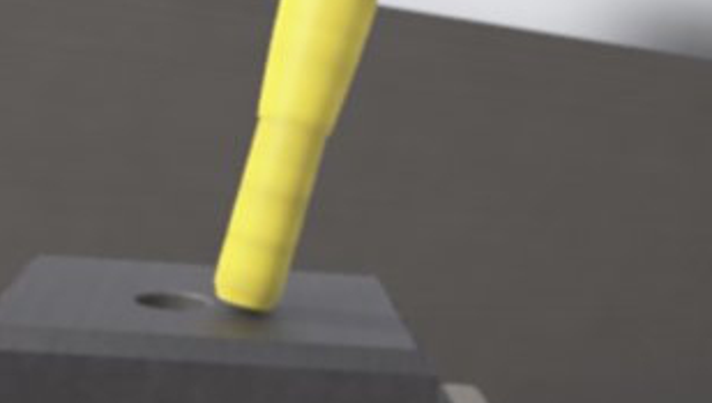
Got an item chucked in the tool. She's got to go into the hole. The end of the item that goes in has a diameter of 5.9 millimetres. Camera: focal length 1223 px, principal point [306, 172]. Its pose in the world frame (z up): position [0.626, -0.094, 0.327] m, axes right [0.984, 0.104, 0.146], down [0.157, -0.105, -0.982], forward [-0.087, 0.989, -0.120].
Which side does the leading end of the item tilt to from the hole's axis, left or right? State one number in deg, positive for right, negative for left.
-11.7

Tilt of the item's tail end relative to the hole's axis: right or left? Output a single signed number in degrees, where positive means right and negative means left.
11.7

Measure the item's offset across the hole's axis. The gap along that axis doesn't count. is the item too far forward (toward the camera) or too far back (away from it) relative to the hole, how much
too far forward, 1.7 mm

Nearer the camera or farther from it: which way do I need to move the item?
Farther from it.

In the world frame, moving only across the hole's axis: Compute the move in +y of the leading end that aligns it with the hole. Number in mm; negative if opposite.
0.6

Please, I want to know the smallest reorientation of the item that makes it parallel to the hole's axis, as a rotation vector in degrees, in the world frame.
[8, -10, 1]

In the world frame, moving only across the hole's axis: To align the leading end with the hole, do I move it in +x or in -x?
-x

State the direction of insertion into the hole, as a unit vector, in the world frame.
[0.07, 0.00, -1.00]
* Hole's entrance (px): [172, 300]
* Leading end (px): [244, 302]
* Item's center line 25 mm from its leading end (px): [321, 30]
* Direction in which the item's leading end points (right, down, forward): [-0.27, 0.96, -0.01]
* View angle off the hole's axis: 76.8 deg

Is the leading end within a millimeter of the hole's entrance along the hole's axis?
Yes
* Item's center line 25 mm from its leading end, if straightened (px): [265, 18]
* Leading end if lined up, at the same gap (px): [173, 293]
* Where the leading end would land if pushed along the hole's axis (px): [243, 309]
